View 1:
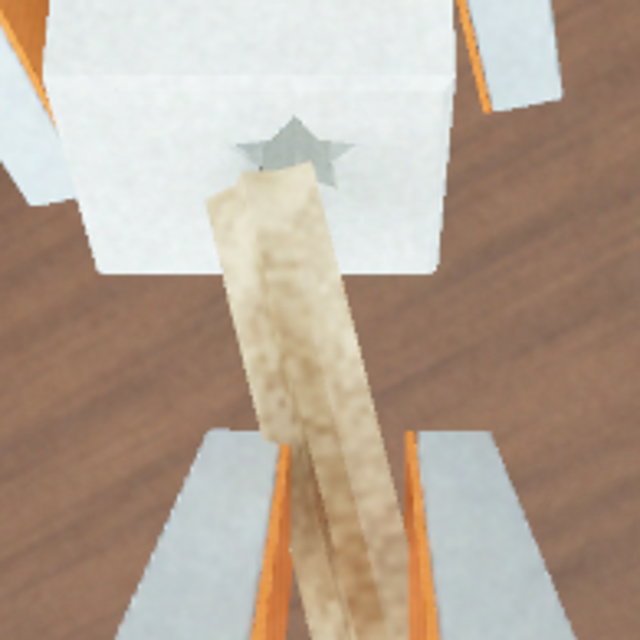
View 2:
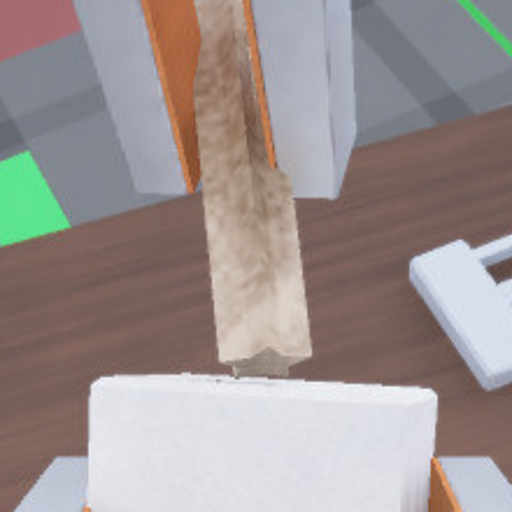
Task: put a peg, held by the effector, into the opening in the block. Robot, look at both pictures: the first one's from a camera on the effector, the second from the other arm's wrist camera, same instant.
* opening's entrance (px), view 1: [296, 159]
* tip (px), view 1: [264, 184]
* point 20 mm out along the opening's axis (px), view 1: [293, 361]
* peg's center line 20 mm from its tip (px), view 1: [319, 406]
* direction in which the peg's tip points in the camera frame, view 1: [-0.24, -0.97, 0.09]
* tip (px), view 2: [264, 364]
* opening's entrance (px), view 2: [238, 382]
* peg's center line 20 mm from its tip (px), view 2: [247, 199]
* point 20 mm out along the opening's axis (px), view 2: [246, 195]
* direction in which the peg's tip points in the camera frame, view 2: [0.10, 0.97, -0.22]
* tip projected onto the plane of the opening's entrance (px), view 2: [263, 383]
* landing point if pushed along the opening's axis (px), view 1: [264, 164]
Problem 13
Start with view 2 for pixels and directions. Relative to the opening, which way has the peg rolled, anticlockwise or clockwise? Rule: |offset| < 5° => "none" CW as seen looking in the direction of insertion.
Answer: anticlockwise
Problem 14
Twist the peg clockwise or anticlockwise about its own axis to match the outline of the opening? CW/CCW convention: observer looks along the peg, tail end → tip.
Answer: clockwise
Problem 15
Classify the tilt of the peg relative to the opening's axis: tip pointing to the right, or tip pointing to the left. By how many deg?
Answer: 8° right
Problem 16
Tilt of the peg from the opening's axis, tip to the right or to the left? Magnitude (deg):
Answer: 8° right
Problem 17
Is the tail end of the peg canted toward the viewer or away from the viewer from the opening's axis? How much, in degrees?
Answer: 22° away
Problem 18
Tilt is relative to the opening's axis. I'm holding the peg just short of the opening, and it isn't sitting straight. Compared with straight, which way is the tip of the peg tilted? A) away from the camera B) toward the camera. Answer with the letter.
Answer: B
